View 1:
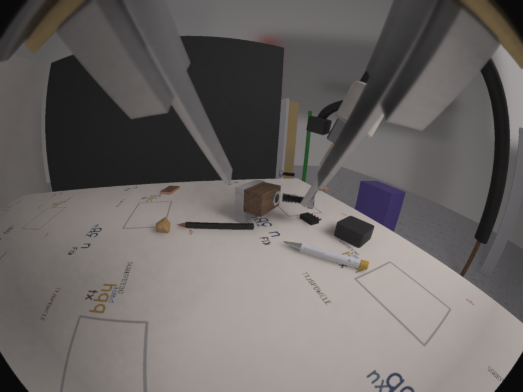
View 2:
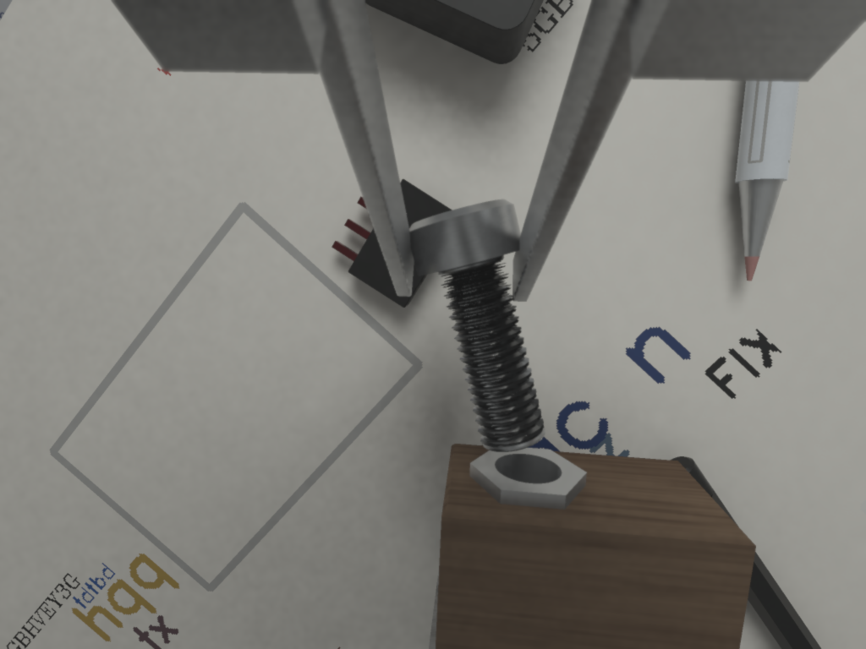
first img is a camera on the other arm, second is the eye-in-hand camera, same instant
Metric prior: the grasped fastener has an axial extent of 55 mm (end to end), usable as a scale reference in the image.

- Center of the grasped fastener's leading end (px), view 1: (282, 197)
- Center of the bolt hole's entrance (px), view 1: (277, 198)
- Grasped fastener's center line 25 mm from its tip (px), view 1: (297, 199)
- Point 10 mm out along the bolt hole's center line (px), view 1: (282, 199)
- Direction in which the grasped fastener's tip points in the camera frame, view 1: [-0.97, -0.14, 0.22]
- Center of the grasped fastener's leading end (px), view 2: (513, 438)
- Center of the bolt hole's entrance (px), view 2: (527, 467)
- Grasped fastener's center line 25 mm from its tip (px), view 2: (489, 338)
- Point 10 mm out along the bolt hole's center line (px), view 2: (530, 429)
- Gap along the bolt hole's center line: 8 mm
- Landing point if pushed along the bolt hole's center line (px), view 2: (511, 471)
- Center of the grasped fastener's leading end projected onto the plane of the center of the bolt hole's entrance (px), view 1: (278, 196)
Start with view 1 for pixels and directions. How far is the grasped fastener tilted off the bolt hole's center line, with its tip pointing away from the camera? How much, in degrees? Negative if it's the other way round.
-16
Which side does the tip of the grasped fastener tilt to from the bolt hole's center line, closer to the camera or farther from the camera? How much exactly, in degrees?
16 deg closer
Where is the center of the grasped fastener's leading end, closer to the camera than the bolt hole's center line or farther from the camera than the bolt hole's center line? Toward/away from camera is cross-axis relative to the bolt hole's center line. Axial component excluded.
Farther
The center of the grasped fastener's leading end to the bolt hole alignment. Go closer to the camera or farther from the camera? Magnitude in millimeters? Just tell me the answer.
3 mm closer
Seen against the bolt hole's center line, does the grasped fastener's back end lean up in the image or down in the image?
Up
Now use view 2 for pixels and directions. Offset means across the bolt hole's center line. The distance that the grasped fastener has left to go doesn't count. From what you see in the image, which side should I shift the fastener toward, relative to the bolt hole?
The right
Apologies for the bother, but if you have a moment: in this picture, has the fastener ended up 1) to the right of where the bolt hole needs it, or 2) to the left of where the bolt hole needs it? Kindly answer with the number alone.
2
